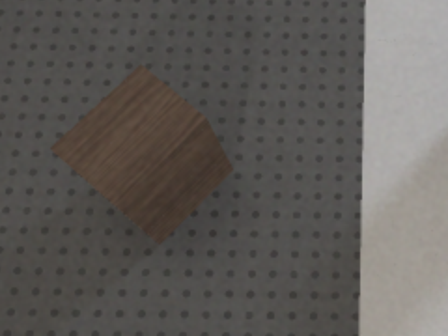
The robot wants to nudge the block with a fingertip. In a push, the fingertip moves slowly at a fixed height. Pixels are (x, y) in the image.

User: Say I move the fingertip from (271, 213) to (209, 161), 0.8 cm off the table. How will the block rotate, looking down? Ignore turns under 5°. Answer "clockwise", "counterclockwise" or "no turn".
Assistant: counterclockwise
